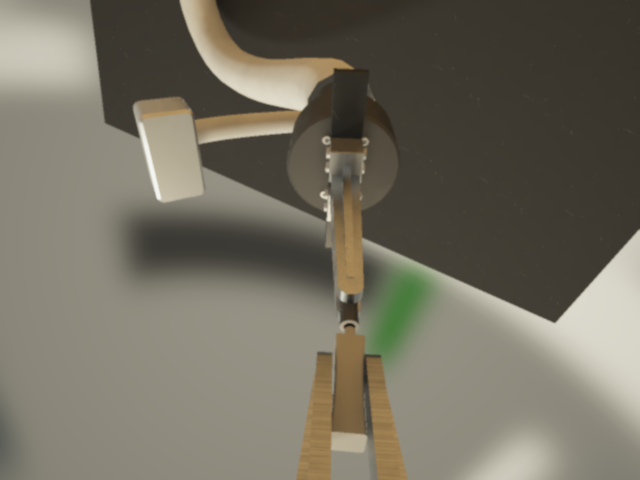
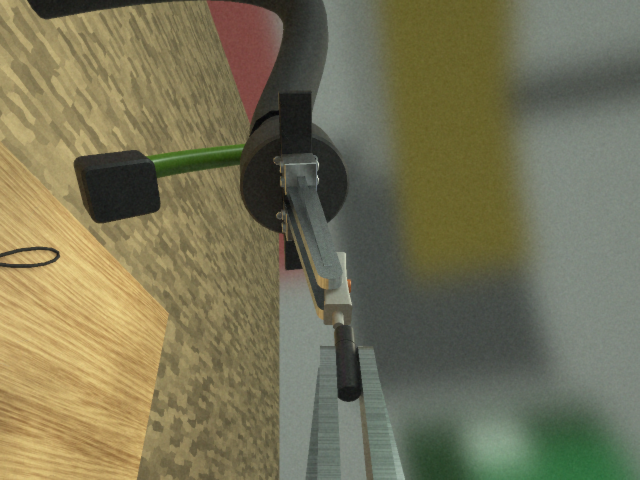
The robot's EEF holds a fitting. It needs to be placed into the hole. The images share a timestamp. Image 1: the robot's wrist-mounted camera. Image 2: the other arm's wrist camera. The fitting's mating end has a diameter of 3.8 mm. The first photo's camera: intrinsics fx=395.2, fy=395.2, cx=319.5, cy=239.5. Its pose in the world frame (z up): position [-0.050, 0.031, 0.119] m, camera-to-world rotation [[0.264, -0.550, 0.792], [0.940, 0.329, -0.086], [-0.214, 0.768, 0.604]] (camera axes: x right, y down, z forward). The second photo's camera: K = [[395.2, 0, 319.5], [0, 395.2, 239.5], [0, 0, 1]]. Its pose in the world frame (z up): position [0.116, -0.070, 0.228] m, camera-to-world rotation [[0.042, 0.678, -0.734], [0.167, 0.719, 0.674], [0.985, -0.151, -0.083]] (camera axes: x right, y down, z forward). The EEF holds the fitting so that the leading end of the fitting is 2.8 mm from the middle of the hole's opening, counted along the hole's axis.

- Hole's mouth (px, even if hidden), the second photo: (344, 332)
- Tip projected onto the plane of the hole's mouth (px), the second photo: (338, 332)
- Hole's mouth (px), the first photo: (349, 326)
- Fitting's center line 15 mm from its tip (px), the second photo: (336, 296)
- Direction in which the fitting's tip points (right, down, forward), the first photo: [0.08, -0.60, 0.80]
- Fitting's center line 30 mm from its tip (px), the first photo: (347, 416)

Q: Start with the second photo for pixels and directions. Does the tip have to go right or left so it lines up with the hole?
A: Right

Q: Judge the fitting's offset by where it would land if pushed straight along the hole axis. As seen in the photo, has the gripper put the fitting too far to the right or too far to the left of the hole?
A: It has put it too far to the left.

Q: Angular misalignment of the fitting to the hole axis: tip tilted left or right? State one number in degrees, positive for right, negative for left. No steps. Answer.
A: 1
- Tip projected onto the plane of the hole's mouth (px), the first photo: (349, 323)
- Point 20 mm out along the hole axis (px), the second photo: (341, 295)
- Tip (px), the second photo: (338, 326)
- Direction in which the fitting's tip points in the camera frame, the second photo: [0.01, 0.53, -0.85]
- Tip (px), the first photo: (349, 330)
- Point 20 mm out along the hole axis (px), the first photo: (351, 379)
